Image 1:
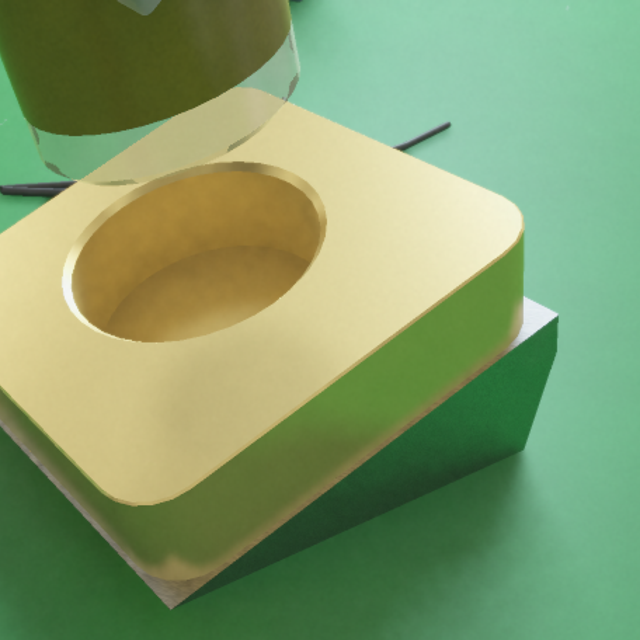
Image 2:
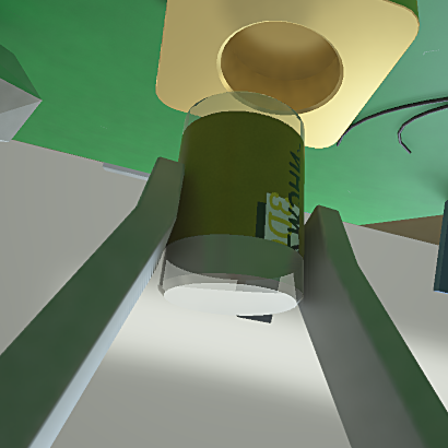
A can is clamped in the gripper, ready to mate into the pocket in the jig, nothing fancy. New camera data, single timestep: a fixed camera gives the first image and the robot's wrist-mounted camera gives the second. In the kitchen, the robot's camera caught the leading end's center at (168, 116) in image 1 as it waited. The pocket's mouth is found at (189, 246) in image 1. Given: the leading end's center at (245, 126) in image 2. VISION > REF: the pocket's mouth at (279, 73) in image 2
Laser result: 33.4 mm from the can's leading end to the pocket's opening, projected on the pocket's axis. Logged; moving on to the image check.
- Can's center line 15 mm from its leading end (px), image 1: (141, 25)
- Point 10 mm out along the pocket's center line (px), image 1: (176, 204)
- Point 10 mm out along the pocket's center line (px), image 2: (277, 91)
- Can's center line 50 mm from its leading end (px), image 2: (234, 256)
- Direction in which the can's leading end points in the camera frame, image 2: [0.04, -0.88, 0.47]
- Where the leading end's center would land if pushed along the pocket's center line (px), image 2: (256, 62)
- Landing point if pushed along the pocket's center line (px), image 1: (213, 274)
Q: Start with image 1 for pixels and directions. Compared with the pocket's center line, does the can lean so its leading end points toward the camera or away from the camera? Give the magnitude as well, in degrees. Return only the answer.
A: Toward, 5°
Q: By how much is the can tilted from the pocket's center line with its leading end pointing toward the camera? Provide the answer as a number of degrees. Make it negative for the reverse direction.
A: 5
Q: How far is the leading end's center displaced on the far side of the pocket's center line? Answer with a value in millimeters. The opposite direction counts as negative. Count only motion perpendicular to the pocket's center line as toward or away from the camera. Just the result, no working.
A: -10.6
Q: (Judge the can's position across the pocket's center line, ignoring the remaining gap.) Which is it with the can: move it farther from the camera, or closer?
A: Move it farther from the camera, 10.6 mm.
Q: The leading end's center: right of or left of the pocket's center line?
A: Right
